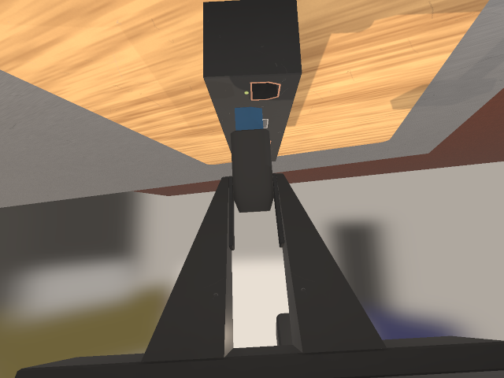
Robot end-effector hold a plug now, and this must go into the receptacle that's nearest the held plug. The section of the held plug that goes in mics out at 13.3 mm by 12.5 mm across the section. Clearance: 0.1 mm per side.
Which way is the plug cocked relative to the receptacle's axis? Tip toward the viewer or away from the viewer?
Toward

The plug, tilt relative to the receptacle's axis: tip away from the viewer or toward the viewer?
Toward

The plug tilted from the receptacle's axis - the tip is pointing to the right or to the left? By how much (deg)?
1 degree left
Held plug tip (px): (248, 113)
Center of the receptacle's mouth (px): (265, 91)
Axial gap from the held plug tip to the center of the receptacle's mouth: 11.4 mm
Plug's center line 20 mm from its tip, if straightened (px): (250, 153)
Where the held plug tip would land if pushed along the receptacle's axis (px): (248, 91)
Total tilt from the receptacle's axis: 3 degrees
